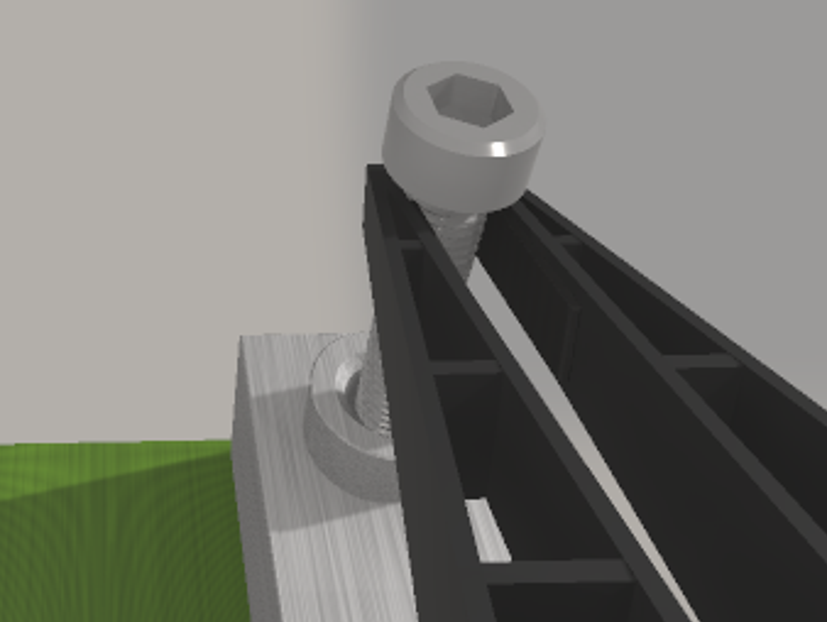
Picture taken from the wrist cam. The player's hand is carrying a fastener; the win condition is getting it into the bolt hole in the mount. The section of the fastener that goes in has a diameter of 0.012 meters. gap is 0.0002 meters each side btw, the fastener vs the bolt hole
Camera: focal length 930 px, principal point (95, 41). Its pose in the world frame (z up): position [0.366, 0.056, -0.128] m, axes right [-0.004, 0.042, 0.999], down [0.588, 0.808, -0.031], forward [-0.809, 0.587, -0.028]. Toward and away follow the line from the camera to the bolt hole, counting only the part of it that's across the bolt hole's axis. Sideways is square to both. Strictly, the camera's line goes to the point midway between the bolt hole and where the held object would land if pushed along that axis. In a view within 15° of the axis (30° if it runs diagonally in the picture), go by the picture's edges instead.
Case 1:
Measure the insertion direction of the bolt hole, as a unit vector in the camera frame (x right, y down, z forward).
[0.04, 0.81, 0.59]
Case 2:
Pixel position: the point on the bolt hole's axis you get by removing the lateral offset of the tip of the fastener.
(383, 390)
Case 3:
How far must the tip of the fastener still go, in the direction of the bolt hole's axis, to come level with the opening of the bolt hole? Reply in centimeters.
0.0 cm
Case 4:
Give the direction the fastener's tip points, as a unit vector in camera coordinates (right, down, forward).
[0.04, 0.81, 0.59]
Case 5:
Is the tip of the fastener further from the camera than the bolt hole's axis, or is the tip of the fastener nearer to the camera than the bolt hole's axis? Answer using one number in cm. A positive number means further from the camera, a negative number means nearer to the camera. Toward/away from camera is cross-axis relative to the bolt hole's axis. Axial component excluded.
-0.3
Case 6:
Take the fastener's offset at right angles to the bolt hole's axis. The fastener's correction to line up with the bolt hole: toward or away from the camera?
Away
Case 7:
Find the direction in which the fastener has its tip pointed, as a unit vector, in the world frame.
[0.00, 1.00, 0.00]
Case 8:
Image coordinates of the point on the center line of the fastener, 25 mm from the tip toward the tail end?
(414, 315)
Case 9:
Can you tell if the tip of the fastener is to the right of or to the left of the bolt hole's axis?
Right
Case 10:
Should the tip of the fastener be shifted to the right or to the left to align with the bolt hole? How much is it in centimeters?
Left, 0.2 cm
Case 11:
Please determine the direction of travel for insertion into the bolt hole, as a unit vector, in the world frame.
[0.00, 1.00, 0.00]
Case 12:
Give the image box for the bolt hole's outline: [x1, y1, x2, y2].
[346, 360, 420, 423]
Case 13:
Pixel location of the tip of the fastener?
(390, 409)
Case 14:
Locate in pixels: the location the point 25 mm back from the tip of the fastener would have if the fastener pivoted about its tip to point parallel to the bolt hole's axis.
(413, 315)
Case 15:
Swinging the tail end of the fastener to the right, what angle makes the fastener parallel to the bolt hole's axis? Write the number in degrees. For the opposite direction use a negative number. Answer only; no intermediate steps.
-0.2
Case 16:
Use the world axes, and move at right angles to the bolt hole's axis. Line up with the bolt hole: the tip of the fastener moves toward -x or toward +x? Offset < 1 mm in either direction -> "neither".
-x
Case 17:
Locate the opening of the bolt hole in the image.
(383, 390)
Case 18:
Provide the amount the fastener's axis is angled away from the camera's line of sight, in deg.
34.9°
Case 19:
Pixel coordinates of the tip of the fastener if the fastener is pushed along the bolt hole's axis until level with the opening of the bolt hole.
(390, 409)
